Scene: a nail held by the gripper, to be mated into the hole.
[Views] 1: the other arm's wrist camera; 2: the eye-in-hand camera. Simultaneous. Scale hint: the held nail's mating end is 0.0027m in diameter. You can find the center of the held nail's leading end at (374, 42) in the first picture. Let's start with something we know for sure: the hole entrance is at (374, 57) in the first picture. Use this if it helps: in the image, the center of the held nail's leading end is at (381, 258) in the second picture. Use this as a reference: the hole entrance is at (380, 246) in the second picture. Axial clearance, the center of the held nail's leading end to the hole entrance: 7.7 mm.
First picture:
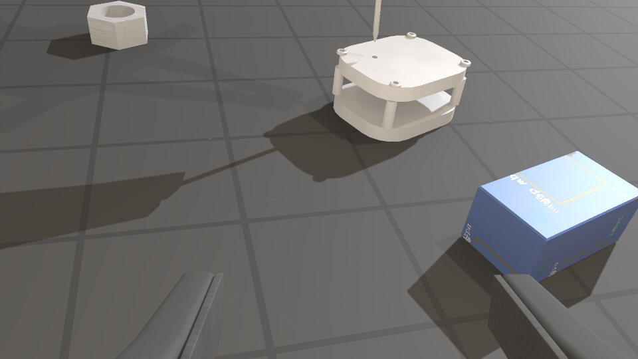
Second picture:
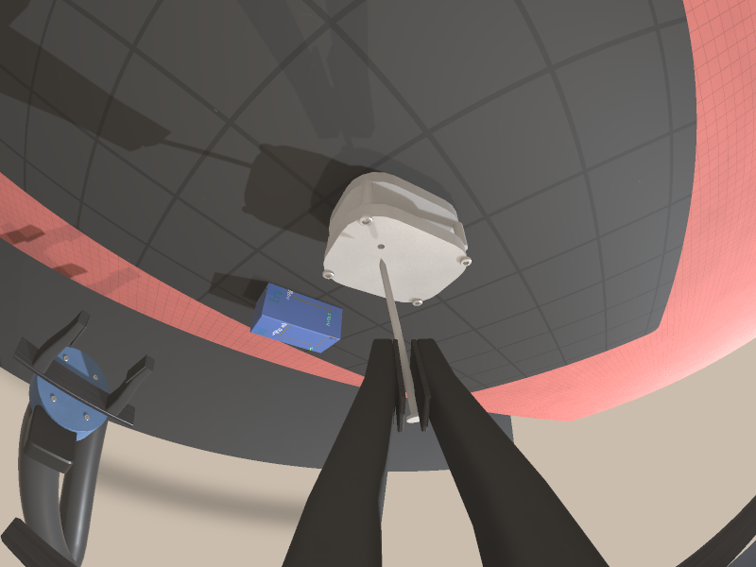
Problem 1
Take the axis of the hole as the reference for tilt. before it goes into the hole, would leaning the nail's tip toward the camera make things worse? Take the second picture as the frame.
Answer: no

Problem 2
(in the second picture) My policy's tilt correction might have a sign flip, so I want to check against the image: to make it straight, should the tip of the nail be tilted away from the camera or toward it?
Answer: The tip should be tilted toward the camera.

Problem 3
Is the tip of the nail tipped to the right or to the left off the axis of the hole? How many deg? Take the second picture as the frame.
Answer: Left, 9 degrees

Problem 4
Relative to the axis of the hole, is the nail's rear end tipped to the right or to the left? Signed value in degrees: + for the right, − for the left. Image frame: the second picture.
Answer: 9

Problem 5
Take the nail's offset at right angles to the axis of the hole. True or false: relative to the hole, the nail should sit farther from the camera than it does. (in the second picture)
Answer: True

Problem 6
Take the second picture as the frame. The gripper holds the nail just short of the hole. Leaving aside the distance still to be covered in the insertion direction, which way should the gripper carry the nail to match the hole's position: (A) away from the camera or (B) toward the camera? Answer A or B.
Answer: A
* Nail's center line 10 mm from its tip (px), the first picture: (376, 21)
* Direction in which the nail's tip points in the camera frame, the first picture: [-0.04, 0.89, 0.45]
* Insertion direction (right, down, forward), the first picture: [-0.09, 0.79, 0.61]
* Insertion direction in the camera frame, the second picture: [0.00, -0.81, 0.58]
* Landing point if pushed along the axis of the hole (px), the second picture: (380, 244)
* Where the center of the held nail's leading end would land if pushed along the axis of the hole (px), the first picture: (372, 56)

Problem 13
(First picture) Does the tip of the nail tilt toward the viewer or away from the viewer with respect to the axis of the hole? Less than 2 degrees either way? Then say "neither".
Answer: Toward

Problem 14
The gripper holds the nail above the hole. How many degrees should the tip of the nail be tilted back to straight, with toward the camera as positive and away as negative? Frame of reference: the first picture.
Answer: -10°
